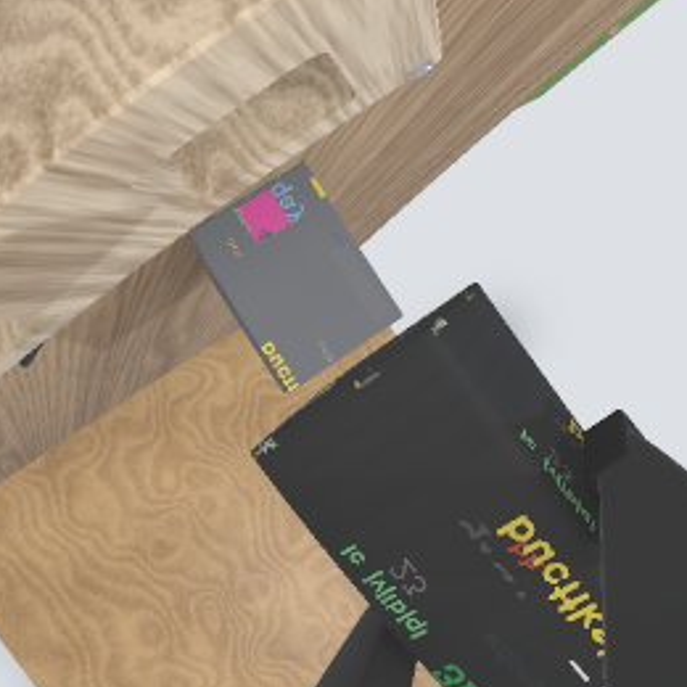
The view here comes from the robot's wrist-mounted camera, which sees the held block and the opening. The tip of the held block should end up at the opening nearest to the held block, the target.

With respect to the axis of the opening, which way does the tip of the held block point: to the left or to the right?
Left

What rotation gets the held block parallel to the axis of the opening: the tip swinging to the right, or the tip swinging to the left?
Right

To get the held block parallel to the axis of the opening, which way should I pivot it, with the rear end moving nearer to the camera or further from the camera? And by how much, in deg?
Nearer, 1°

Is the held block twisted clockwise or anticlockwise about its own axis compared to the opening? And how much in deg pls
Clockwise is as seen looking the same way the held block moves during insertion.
Anticlockwise, 14°

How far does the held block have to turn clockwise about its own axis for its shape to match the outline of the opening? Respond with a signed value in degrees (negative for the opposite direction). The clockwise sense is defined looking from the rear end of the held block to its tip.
+14

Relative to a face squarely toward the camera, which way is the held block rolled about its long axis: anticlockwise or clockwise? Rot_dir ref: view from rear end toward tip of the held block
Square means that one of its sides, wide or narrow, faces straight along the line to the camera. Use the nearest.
Anticlockwise

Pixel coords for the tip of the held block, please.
[368, 361]

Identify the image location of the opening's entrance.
[252, 137]

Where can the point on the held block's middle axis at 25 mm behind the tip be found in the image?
[459, 482]

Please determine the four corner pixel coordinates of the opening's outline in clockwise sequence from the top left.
[121, 191], [325, 47], [358, 97], [199, 206]

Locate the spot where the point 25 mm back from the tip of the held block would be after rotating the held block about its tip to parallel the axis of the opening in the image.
[455, 485]

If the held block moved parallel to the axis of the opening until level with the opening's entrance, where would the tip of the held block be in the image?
[230, 142]

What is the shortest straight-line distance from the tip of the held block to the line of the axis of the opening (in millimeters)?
6 mm
